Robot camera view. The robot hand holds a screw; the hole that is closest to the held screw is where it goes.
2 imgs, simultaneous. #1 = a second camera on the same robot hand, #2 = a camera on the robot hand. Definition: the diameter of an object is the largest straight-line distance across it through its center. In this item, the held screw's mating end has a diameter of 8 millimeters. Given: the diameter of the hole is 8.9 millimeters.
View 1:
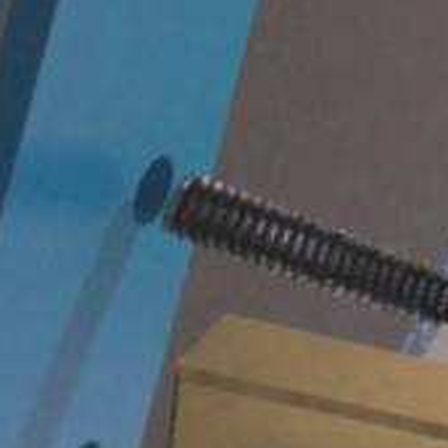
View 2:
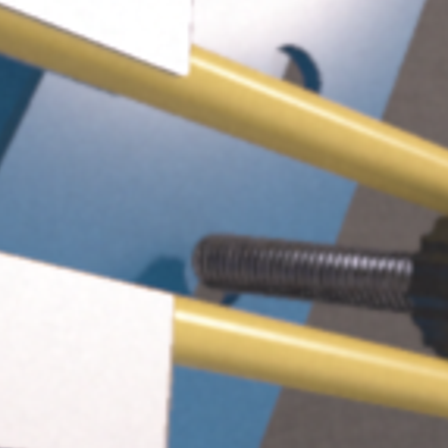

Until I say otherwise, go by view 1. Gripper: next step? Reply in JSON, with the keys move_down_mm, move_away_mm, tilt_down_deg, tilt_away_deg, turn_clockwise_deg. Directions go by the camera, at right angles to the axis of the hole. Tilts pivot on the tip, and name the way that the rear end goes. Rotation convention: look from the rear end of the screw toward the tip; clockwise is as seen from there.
{"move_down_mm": -0.6, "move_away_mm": 3.0, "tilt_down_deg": -8, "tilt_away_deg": -8, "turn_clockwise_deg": 0}
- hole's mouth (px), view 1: (154, 190)
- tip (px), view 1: (178, 201)
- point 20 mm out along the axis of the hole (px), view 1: (317, 229)
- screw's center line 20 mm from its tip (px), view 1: (340, 262)
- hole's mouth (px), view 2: (214, 277)
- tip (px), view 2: (215, 261)
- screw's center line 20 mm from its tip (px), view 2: (315, 272)
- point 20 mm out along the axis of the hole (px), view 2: (308, 259)
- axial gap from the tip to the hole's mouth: 4 mm
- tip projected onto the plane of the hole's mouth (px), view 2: (195, 265)
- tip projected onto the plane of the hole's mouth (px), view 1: (141, 193)

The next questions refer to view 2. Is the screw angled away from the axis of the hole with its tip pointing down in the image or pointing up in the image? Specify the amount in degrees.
11 degrees up
